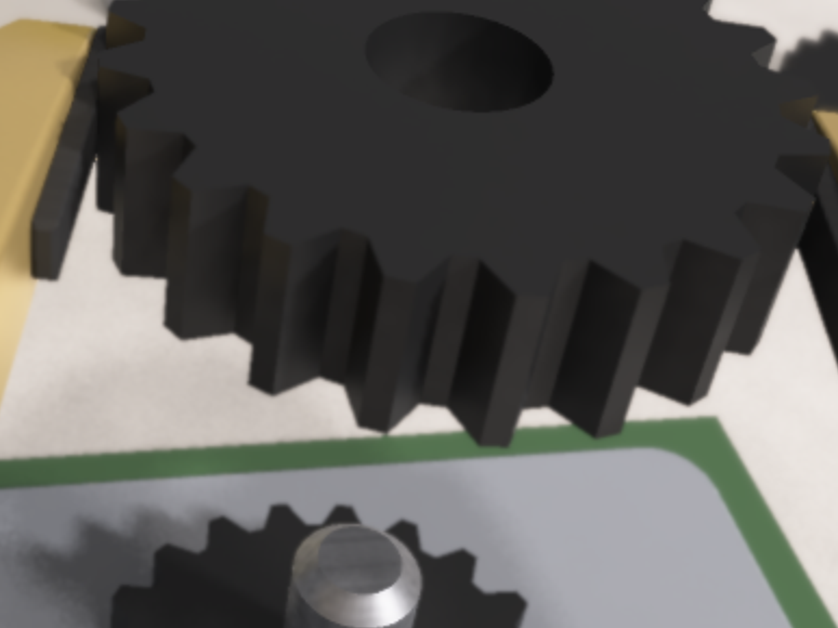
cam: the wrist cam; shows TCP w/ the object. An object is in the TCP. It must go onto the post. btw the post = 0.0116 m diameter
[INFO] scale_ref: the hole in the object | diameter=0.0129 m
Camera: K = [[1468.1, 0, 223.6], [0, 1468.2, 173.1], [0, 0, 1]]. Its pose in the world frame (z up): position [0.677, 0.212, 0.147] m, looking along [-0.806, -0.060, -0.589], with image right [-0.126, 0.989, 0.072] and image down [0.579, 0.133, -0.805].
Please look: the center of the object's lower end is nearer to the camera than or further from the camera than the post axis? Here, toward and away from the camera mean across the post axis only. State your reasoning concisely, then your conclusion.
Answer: Bottom at (431, 198), post at (359, 559)
Gap along the axis ≈ 39.9 mm
Pushed straight on, it lands at (362, 554)
Its miss has a component of 5.9 px further from the camera
Scale that way ≈ 8.82 px/mm
Offset = 5.9 / 8.82 = 0.7 mm
=> Further
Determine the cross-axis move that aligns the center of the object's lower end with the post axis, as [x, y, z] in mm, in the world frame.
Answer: [0.7, -0.2, 0.0]
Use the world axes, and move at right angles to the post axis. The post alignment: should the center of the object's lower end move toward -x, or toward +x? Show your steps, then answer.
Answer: Move to the right ≈ -0.1 mm, along [0.10, 0.99, 0.00]
Move further from the camera ≈ -0.7 mm, along [-0.99, 0.10, 0.00]
x: -0.1 × 0.1 + -0.7 × -0.99 = 0.7 mm
=> +x
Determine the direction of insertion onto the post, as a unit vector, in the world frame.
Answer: [0.00, 0.00, -1.00]
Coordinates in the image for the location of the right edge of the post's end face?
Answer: (401, 569)
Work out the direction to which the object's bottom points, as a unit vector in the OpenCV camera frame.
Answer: [-0.07, 0.81, 0.59]
